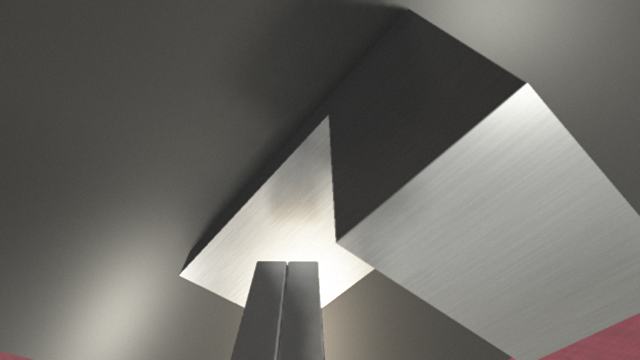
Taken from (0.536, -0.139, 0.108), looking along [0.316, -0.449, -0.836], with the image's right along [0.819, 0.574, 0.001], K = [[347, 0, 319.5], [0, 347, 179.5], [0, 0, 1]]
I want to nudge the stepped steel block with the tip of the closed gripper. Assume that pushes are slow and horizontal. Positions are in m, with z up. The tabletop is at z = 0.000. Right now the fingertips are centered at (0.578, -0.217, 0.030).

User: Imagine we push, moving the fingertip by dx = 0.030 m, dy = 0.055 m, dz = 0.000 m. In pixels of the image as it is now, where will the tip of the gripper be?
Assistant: (480, 207)

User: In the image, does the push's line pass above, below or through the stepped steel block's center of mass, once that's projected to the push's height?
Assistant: Below it

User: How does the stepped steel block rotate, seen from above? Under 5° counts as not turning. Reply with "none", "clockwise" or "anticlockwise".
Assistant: anticlockwise
